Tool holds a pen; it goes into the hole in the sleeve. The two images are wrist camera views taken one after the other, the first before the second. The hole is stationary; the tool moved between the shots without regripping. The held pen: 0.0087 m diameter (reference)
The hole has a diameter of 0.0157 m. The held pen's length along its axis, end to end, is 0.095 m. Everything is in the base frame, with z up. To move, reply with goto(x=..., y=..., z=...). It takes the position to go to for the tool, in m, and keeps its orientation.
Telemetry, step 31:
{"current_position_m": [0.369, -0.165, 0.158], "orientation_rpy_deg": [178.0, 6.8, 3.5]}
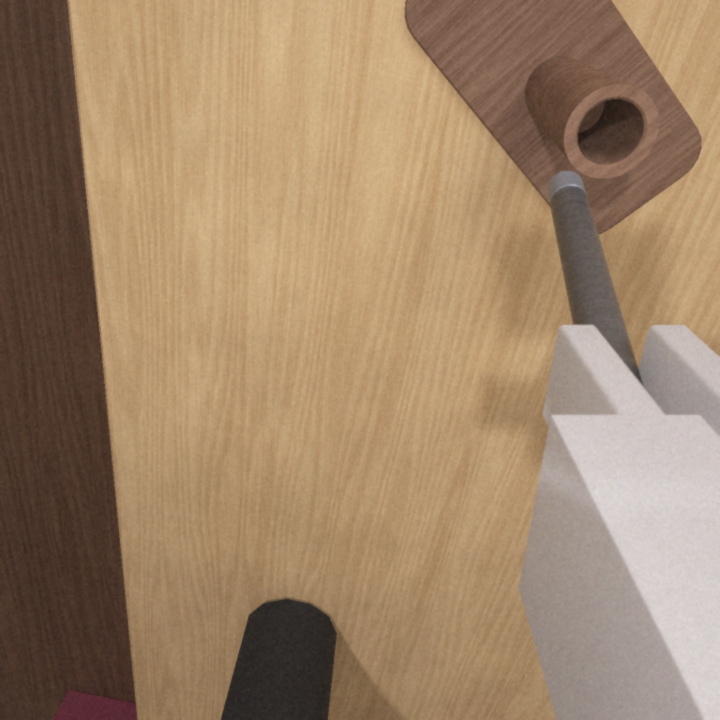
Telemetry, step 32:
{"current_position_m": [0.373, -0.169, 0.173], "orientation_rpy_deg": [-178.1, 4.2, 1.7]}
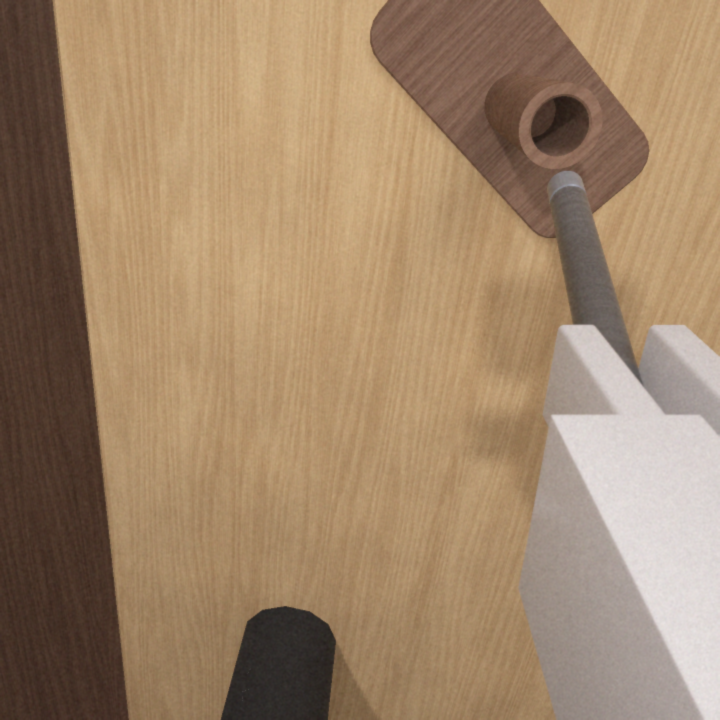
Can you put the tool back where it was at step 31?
goto(x=0.369, y=-0.165, z=0.158)

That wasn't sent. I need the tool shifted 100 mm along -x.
goto(x=0.273, y=-0.169, z=0.173)

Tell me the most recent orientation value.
[-178.1, 4.2, 1.7]
